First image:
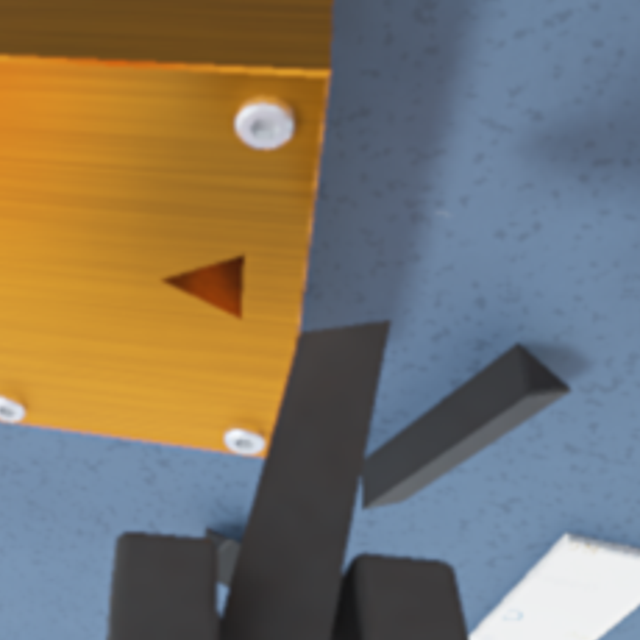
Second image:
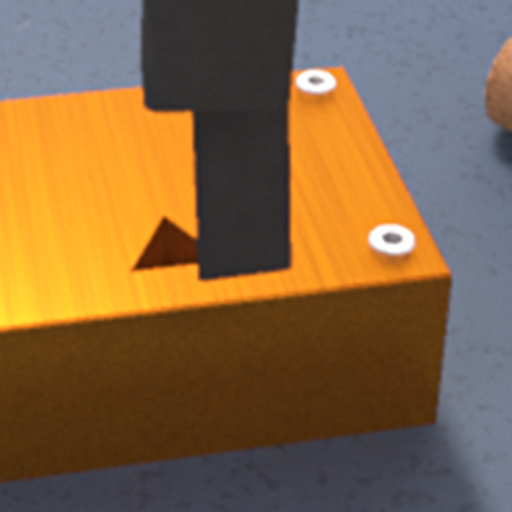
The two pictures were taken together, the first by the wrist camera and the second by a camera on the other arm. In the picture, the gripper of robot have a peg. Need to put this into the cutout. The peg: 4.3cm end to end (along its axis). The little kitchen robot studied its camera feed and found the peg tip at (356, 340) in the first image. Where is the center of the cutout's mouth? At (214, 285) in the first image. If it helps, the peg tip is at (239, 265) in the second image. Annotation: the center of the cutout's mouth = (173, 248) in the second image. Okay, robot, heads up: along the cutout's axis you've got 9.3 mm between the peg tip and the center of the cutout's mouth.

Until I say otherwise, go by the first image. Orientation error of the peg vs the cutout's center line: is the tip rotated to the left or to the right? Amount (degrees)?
9 degrees right
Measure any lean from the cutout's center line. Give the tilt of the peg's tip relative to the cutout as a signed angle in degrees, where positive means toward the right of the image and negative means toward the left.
+9°
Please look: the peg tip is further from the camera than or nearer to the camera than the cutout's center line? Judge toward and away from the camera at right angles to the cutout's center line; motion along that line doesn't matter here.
nearer
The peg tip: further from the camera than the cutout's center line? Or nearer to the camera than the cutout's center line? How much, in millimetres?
4.0 mm nearer
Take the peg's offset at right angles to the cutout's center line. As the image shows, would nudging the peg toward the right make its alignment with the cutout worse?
Yes
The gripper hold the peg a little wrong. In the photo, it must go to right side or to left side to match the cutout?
Left side
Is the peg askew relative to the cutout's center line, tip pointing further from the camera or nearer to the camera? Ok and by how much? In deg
0 degrees
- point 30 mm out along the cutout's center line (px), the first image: (178, 525)
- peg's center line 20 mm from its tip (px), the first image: (318, 514)
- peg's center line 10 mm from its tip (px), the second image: (236, 179)
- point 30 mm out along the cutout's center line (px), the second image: (171, 23)
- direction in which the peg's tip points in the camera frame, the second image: [0.04, 0.93, 0.37]
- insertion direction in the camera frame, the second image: [0.01, 0.86, 0.51]
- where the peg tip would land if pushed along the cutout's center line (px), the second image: (237, 333)
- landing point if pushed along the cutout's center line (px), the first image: (356, 273)
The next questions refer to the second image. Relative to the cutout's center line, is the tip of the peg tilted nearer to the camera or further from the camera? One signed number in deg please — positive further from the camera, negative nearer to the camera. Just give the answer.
-9
